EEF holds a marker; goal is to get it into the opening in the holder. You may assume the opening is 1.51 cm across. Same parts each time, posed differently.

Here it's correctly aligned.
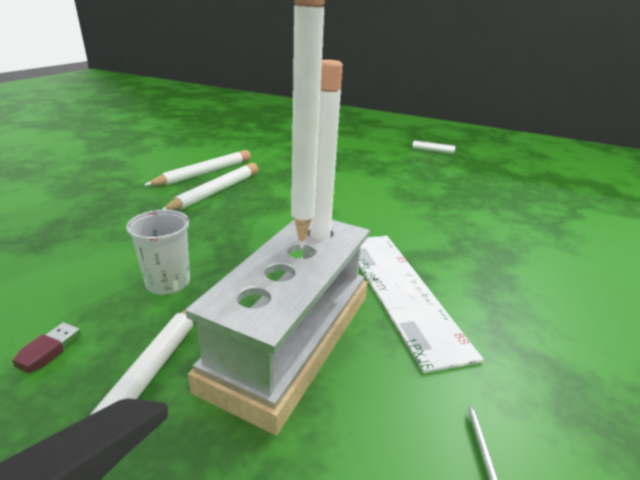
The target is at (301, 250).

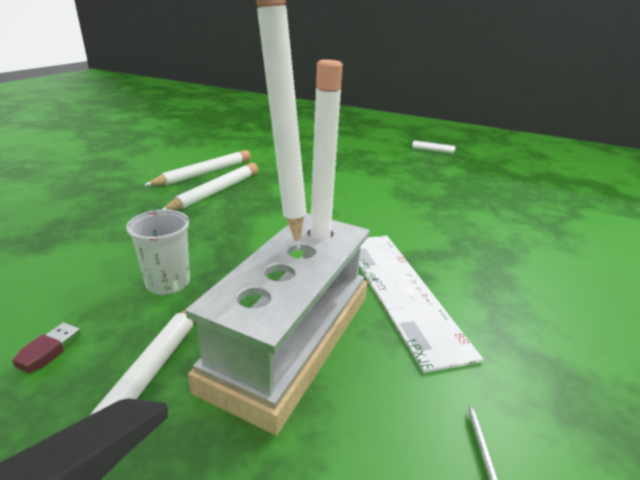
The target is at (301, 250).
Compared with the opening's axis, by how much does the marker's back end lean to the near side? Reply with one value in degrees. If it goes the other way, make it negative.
-3.3

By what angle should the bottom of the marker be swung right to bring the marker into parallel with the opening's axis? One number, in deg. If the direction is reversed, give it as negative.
-7.0
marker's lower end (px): (298, 247)
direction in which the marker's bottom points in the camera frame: [0.07, 0.88, 0.46]

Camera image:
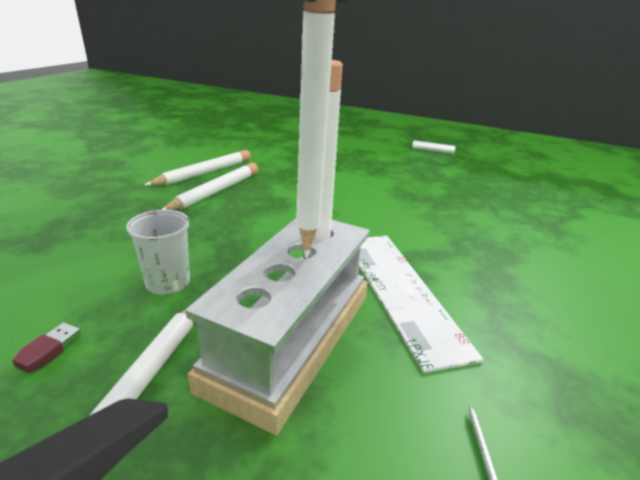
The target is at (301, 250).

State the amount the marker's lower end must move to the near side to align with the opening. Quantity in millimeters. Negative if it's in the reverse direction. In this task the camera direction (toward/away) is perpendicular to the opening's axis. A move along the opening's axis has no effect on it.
-6.6

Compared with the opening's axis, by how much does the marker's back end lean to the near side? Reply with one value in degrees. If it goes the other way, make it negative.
2.2

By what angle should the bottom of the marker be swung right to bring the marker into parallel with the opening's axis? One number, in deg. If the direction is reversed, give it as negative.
0.6
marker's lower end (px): (306, 256)
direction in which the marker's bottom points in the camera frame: [-0.06, 0.84, 0.54]

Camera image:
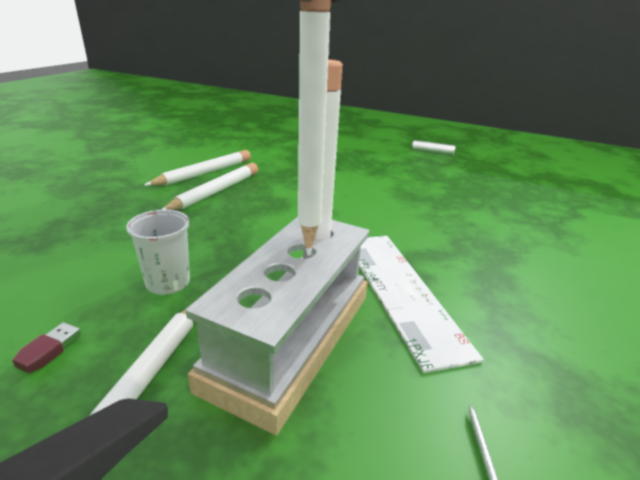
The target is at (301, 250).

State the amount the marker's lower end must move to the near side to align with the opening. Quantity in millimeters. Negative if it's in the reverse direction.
-4.3

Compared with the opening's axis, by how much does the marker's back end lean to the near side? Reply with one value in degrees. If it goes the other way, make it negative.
-0.7

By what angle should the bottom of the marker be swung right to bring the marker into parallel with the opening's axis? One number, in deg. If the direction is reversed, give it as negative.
-0.7
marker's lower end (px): (308, 255)
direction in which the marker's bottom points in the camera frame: [-0.04, 0.87, 0.50]

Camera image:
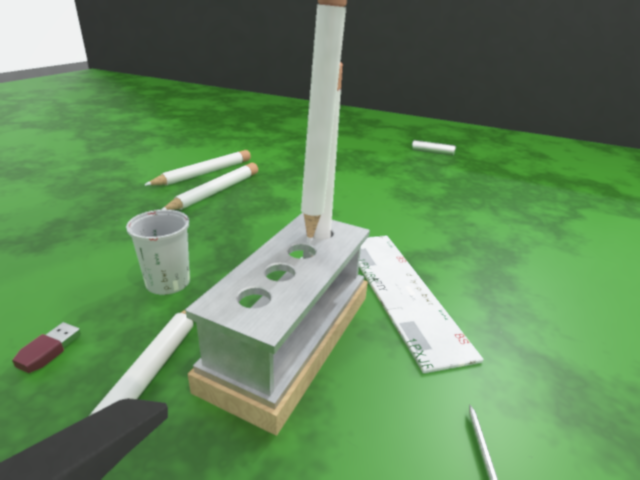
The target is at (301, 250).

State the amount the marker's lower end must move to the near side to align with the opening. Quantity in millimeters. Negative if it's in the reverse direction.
3.0

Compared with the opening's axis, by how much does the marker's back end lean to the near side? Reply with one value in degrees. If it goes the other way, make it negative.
-2.4

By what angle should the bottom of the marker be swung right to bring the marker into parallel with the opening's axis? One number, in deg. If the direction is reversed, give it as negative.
2.6
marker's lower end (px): (309, 244)
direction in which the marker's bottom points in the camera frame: [-0.09, 0.88, 0.47]

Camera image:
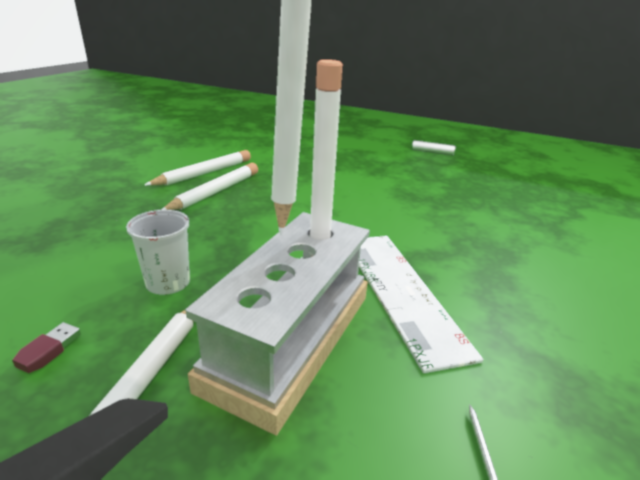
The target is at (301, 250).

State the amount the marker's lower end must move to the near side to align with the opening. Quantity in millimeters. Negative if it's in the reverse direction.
-2.1

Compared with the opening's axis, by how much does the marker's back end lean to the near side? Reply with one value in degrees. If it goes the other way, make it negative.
-2.3

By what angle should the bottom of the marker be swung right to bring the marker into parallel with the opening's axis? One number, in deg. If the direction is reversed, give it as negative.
3.1
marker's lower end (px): (281, 234)
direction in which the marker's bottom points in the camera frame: [-0.10, 0.88, 0.47]

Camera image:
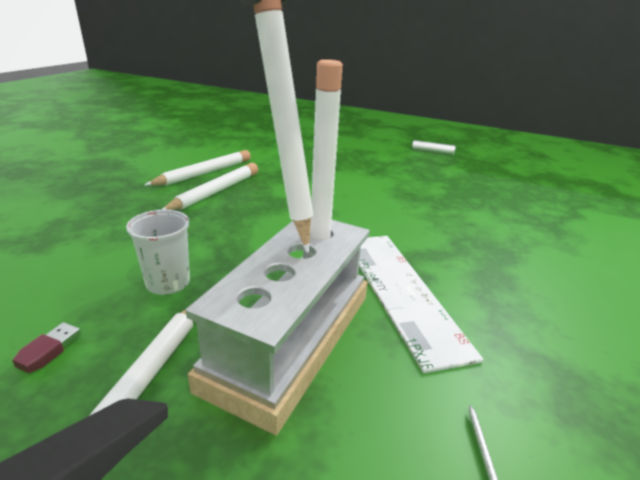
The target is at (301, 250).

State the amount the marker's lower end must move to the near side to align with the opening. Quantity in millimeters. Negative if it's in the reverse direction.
-3.5

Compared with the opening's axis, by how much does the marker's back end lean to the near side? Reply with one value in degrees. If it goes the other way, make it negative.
-9.8

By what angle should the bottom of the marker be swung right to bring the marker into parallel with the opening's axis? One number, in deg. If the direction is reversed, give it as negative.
-10.6
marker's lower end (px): (307, 252)
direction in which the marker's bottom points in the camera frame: [0.14, 0.92, 0.36]

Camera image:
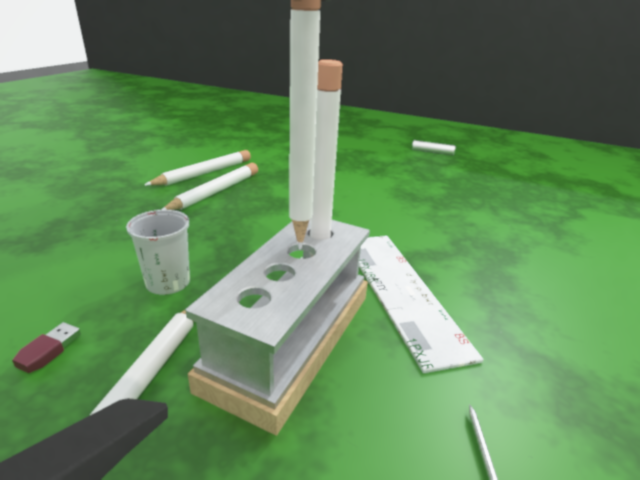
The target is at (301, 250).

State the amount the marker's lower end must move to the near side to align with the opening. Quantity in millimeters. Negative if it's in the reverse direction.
1.3

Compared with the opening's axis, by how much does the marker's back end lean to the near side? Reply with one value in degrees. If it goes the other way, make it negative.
0.1

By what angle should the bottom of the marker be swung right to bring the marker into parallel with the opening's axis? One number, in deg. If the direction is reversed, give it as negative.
-0.3
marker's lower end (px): (300, 248)
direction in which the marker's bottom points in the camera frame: [-0.04, 0.86, 0.51]
